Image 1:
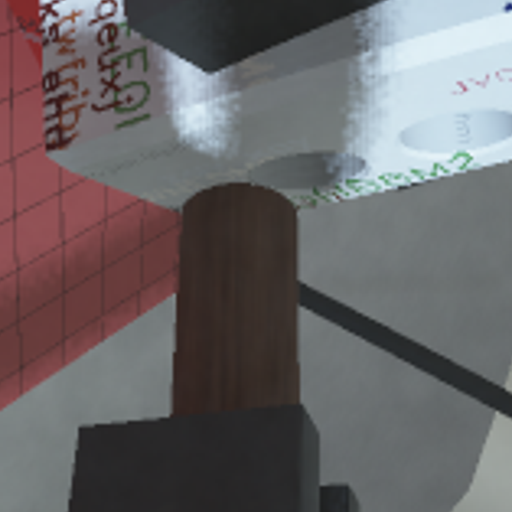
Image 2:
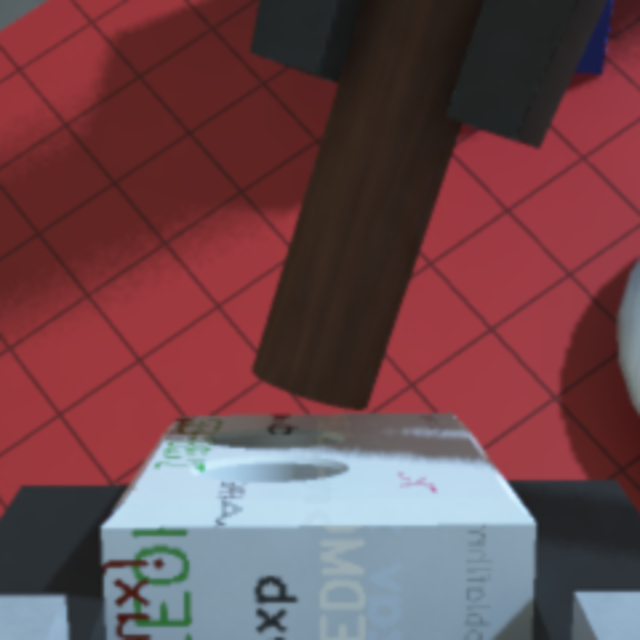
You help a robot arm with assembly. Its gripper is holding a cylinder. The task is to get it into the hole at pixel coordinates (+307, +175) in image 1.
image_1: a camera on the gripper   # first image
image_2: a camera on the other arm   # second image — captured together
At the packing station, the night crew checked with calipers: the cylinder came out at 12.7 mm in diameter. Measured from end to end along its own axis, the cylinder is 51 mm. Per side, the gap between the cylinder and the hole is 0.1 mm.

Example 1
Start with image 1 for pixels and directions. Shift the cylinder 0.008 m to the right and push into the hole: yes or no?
No. Swing the cylinder's back end 5° to the right and 18° away from the viewer, pivoting on its tip. Then make that move, and guide it straight in.

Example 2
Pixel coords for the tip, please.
(239, 217)

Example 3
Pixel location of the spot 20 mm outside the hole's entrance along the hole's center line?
(326, 354)

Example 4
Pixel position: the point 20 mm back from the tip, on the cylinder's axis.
(235, 383)

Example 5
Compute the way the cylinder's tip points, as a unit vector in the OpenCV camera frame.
[0.03, -0.89, 0.45]

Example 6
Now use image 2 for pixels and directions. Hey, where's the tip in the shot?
(309, 388)

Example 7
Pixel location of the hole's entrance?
(274, 438)

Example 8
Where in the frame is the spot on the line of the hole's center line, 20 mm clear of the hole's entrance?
(271, 231)

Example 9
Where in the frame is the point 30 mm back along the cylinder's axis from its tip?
(403, 95)

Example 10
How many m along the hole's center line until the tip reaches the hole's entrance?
0.004 m

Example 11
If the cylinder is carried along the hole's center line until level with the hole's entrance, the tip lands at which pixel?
(310, 427)

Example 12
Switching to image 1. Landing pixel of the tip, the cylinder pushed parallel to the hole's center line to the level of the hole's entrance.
(236, 182)
